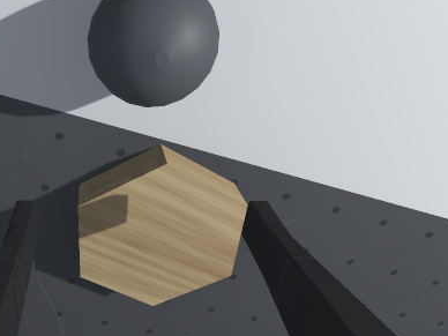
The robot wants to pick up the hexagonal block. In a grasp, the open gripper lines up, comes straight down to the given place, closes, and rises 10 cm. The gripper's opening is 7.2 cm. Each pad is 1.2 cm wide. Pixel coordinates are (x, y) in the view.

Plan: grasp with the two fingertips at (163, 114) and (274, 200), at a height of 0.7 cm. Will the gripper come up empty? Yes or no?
Yes
